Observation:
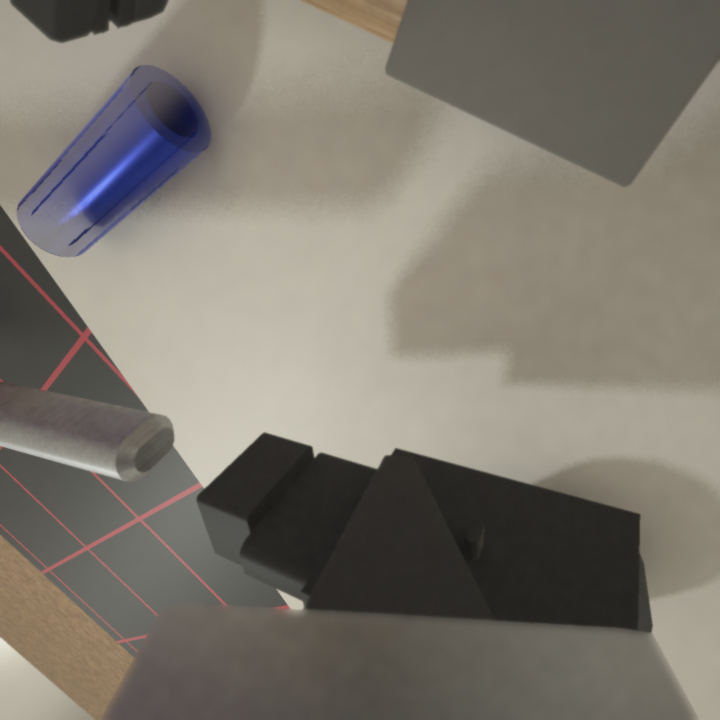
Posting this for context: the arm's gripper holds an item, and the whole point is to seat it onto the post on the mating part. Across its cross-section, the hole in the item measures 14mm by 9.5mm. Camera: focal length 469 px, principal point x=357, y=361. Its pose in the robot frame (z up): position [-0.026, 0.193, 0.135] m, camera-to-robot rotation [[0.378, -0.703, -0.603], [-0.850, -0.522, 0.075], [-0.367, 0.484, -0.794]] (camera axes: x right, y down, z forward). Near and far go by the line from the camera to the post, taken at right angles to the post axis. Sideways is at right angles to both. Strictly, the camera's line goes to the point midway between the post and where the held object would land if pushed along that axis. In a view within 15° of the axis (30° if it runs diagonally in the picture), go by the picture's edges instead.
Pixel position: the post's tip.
x=155, y=449

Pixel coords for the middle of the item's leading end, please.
x=240, y=490

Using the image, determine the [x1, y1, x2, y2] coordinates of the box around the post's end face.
[134, 428, 174, 471]

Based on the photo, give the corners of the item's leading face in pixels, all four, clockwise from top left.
x=193, y=496, x=264, y=429, x=277, y=485, x=214, y=555

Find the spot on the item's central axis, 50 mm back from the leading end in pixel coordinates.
x=502, y=588

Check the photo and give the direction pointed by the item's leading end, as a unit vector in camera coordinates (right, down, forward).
[-0.88, -0.17, 0.44]

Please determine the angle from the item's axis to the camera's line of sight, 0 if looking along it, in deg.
55°

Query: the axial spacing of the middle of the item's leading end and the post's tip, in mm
10.3 mm

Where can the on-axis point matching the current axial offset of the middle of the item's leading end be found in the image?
x=202, y=460

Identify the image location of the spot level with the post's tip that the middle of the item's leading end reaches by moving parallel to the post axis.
x=198, y=479

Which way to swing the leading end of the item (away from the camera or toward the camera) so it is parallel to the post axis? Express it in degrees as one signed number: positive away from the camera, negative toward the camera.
-4

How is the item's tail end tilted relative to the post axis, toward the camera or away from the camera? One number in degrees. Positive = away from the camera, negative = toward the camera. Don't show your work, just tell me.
-4

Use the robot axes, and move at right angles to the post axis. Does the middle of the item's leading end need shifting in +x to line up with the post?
yes

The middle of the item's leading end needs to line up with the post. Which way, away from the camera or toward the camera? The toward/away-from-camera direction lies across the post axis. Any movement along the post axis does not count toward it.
toward

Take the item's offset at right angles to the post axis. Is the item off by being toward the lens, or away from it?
Away from the lens, 14.5 mm.

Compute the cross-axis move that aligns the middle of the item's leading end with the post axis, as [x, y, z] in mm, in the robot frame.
[11.6, 6.4, 6.7]

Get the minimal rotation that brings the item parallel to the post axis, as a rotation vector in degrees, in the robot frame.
[5, 3, 0]

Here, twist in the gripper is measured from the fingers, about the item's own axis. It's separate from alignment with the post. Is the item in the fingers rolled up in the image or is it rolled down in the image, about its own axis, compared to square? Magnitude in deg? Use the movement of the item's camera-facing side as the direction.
down, 9°

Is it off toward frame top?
No

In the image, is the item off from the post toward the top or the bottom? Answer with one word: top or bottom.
bottom

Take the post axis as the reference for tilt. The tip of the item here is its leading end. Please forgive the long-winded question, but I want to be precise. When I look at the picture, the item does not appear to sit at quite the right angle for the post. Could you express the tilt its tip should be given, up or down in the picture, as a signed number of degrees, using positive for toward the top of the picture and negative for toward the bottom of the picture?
-5°
